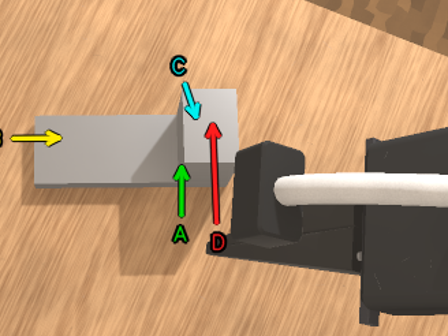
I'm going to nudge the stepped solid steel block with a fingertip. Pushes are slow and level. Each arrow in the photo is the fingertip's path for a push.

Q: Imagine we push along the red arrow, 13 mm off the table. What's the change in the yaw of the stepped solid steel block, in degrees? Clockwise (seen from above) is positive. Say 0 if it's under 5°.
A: -34
